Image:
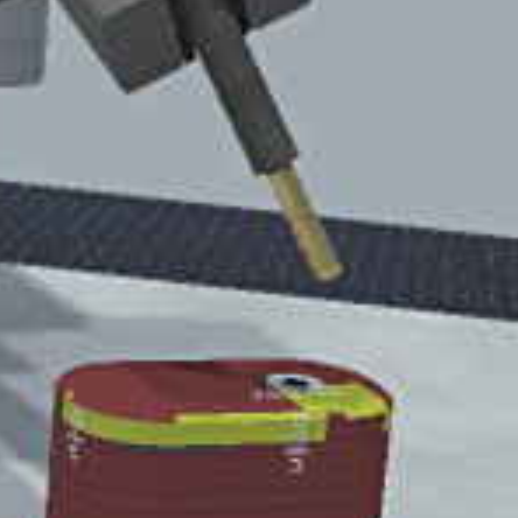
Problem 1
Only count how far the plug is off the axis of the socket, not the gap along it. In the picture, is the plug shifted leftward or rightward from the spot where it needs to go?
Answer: It's shifted rightward.

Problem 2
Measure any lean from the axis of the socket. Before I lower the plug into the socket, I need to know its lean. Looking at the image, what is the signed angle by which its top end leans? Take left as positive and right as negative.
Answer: 30°

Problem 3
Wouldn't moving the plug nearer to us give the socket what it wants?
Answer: No
